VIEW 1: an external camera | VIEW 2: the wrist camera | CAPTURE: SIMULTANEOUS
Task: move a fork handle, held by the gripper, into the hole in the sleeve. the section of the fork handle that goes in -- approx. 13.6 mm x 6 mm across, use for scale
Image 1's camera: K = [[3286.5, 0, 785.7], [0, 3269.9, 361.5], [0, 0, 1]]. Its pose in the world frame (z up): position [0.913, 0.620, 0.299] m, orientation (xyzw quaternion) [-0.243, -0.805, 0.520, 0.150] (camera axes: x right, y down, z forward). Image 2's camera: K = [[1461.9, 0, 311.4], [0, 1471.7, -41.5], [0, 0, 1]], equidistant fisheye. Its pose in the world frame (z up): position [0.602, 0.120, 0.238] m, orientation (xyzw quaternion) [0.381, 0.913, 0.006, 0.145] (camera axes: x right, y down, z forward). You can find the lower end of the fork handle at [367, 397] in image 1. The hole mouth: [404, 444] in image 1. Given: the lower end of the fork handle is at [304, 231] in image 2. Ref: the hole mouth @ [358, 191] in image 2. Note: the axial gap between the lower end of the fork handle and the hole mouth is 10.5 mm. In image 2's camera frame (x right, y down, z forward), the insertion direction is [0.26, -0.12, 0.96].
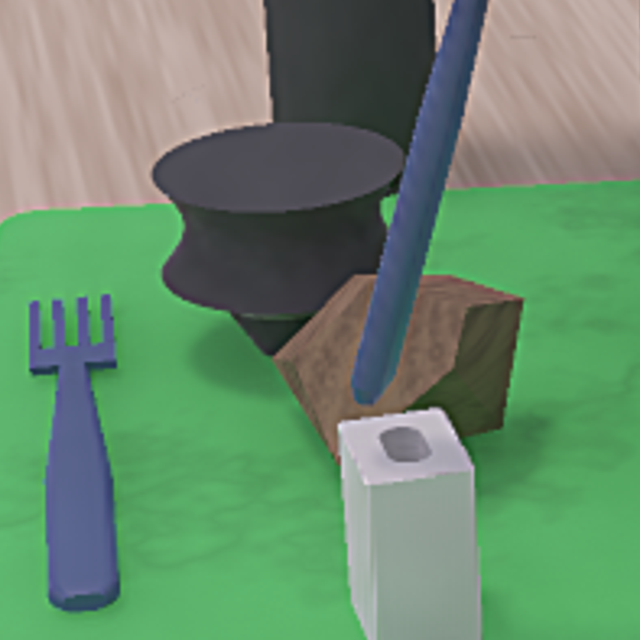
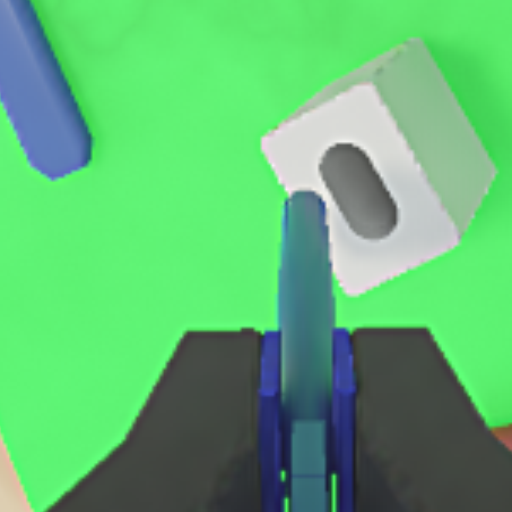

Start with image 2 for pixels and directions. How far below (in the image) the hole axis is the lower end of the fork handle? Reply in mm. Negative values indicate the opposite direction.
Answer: 3.3

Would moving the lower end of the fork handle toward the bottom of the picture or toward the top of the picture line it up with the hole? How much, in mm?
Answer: Up, 3.3 mm

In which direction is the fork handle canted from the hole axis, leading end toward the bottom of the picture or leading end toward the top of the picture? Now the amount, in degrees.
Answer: Down, 6.6°

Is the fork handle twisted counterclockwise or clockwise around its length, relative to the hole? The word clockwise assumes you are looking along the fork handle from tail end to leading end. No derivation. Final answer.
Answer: Clockwise

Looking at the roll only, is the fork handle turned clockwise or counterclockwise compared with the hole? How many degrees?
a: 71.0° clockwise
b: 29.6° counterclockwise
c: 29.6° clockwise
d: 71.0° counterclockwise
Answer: c

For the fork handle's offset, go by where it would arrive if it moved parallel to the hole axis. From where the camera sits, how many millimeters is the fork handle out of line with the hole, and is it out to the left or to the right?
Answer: 5.3 mm, to the left

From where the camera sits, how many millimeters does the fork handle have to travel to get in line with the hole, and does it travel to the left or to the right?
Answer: 5.3 mm, to the right

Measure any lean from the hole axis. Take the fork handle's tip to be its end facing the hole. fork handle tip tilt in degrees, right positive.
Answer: -15.5
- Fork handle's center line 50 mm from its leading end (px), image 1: [433, 145]
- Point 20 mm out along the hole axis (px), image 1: [398, 345]
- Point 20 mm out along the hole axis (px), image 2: [324, 232]
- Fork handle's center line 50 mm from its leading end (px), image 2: [306, 323]
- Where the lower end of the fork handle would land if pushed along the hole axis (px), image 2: [323, 210]
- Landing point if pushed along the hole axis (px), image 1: [371, 449]
